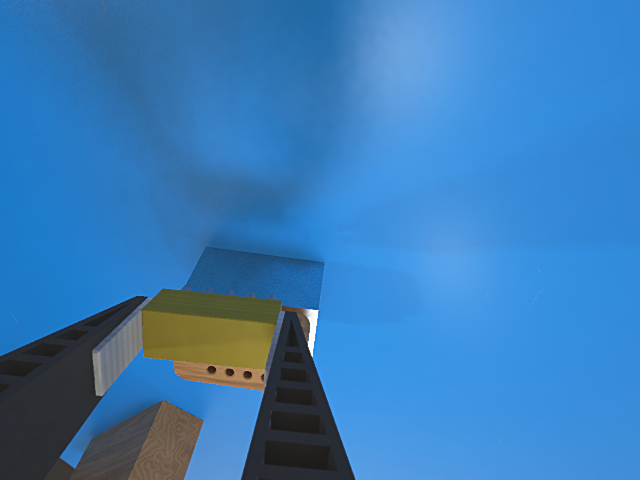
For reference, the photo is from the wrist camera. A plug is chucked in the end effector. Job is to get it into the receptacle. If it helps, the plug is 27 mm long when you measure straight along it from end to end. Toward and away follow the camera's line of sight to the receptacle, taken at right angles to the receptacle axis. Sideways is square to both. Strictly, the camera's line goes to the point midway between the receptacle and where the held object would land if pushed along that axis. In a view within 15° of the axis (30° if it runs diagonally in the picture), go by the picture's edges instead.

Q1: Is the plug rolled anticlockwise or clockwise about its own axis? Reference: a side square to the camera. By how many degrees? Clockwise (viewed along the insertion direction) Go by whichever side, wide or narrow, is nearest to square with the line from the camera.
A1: anticlockwise, 24°
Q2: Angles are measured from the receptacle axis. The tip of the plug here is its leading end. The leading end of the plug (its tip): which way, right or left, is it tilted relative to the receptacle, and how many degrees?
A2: Left, 2°
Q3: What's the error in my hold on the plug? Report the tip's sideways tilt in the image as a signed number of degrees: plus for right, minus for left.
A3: -2°
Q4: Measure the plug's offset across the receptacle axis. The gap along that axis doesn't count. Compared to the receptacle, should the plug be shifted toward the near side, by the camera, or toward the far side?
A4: Toward the far side, 31.9 mm.
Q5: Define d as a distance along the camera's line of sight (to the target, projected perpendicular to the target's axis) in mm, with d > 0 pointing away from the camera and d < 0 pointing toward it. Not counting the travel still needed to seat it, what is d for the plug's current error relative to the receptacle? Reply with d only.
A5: -31.9
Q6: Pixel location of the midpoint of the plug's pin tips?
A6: (229, 302)
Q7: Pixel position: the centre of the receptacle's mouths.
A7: (247, 367)
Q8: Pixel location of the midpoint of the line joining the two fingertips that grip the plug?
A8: (216, 322)
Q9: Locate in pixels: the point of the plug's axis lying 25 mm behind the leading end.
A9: (209, 338)
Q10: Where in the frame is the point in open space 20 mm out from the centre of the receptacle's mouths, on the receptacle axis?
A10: (235, 399)
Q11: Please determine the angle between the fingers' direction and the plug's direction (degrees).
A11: 0°
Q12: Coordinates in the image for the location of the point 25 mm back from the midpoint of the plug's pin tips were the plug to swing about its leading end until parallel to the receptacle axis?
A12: (206, 338)
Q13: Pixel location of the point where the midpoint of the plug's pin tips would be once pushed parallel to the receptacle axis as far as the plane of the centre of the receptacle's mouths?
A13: (237, 289)
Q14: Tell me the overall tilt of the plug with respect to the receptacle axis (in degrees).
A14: 2°
